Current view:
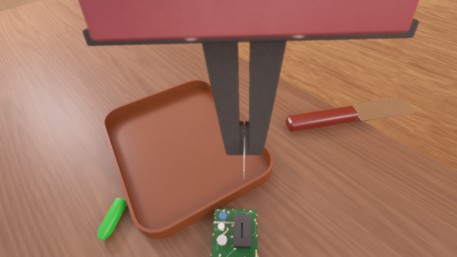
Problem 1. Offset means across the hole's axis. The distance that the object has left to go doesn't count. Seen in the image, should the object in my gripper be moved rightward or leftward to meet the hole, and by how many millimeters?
Leftward, 1.8 mm
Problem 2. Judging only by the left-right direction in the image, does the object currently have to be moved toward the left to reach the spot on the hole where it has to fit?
Yes
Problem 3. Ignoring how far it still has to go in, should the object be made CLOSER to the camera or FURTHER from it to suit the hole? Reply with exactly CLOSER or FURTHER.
CLOSER
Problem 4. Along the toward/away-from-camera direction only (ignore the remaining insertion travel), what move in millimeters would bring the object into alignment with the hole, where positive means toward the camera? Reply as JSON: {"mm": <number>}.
{"mm": 9.2}
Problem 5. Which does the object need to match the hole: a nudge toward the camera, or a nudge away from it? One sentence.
It needs a nudge toward the camera.
